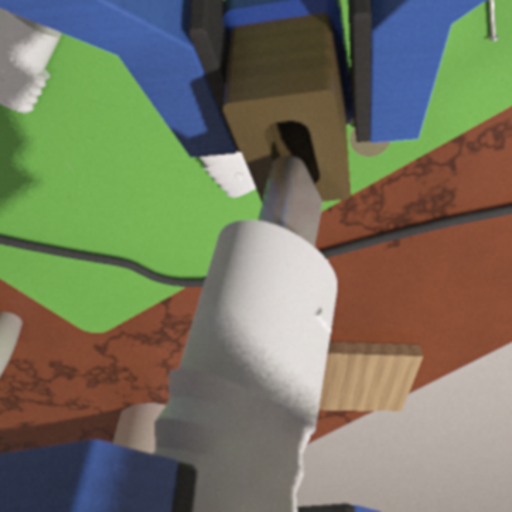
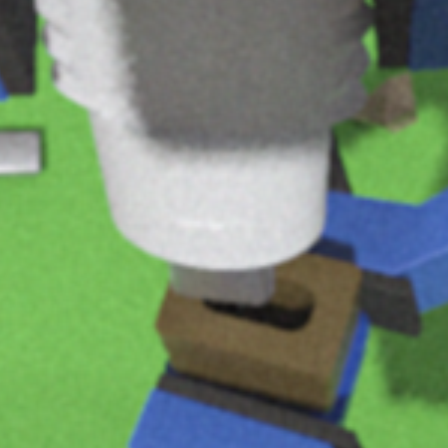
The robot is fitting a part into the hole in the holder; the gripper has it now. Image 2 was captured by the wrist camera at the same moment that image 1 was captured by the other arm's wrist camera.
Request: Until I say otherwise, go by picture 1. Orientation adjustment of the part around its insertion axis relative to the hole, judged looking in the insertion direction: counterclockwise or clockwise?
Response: clockwise
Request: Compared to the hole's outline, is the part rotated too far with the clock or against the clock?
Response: against
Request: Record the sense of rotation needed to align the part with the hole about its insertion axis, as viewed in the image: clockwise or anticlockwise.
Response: clockwise
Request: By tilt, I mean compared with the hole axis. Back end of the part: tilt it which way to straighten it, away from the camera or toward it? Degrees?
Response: Toward the camera, 2°
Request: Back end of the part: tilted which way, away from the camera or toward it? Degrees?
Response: Away from the camera, 2°
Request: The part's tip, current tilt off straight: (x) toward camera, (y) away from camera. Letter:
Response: x
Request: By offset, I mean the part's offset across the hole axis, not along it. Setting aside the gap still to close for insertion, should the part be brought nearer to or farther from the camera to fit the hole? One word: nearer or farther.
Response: nearer
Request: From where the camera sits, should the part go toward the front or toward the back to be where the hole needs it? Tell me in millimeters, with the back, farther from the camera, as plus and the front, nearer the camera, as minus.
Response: -4.4 mm
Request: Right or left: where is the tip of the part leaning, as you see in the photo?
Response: right
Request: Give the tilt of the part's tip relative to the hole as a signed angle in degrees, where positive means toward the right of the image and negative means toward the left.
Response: +10°
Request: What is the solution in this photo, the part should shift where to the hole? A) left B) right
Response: A
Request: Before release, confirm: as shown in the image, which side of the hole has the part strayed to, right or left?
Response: Right
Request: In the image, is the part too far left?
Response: No
